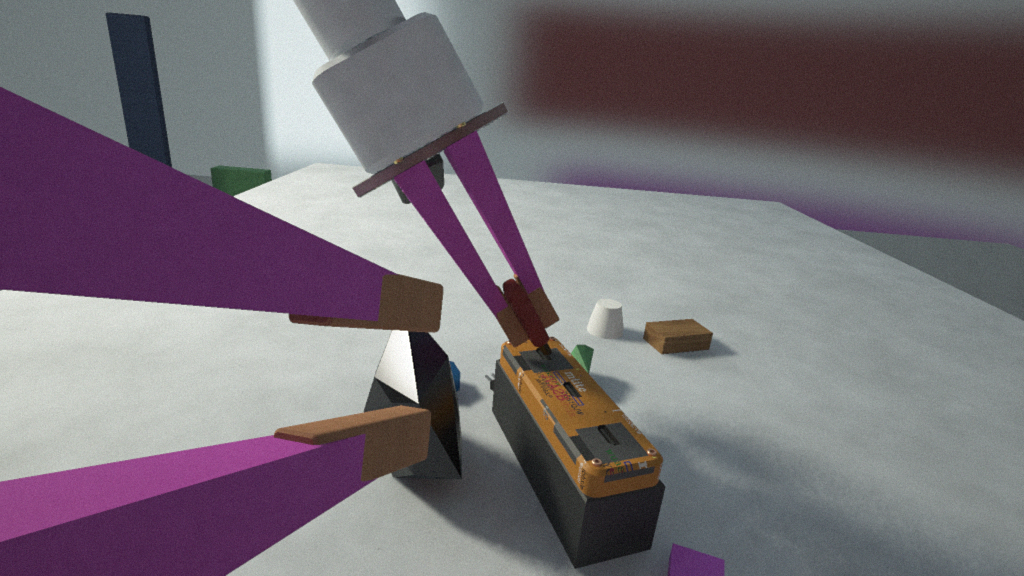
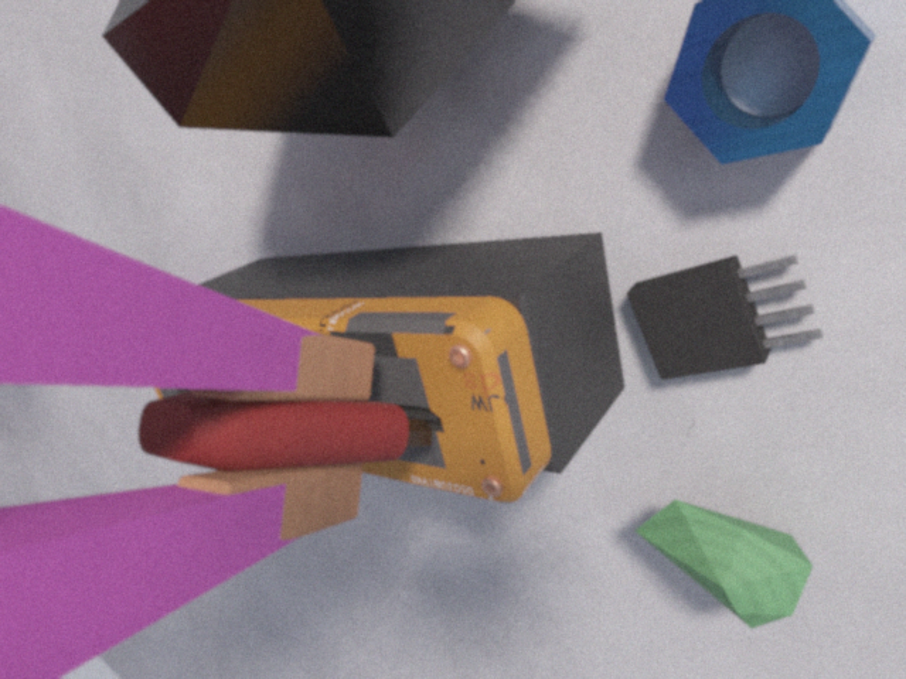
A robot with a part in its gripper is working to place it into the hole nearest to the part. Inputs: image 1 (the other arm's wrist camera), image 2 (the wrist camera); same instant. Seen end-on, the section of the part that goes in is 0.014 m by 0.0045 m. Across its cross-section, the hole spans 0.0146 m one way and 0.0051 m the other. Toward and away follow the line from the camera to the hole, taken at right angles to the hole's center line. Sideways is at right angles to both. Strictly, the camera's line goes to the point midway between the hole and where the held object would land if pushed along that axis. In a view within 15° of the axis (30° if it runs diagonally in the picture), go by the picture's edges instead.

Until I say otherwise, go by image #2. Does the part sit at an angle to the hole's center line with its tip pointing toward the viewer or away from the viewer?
Away
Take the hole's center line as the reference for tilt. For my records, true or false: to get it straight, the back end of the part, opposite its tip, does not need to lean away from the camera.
False
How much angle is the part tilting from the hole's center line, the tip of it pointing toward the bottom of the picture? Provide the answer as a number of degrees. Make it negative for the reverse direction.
25
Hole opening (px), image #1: (542, 354)
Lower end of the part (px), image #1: (544, 349)
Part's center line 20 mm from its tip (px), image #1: (530, 322)
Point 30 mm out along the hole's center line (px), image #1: (548, 305)
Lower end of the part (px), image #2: (404, 428)
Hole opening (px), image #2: (411, 417)
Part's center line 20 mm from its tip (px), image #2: (322, 429)
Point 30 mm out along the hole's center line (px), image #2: (295, 514)
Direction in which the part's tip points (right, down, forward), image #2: [0.59, 0.12, 0.80]
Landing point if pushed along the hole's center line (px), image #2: (413, 420)
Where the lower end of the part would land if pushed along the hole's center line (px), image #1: (543, 353)
